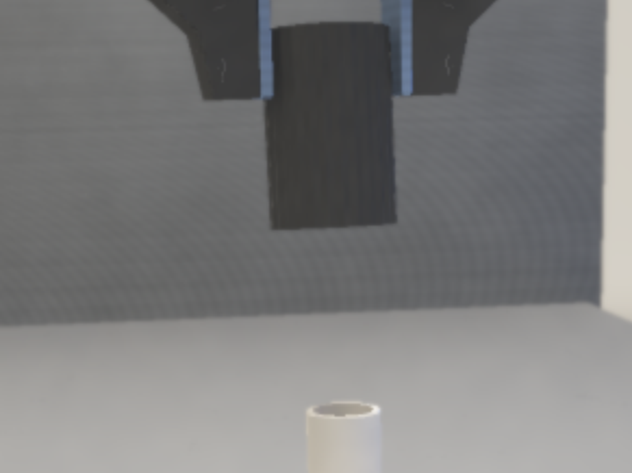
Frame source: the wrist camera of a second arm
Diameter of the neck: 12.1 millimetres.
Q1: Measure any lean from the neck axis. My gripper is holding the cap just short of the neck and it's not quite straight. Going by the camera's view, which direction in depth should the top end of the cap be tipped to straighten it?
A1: Toward the camera
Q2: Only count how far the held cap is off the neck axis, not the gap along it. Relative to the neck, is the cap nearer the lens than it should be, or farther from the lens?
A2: Nearer
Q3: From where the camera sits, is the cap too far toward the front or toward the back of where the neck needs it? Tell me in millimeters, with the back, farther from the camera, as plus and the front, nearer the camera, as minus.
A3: -9 mm
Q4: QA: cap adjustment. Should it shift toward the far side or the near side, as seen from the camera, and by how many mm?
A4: Far side, 9 mm
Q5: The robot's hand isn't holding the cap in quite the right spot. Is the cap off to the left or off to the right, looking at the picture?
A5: It's off to the left.
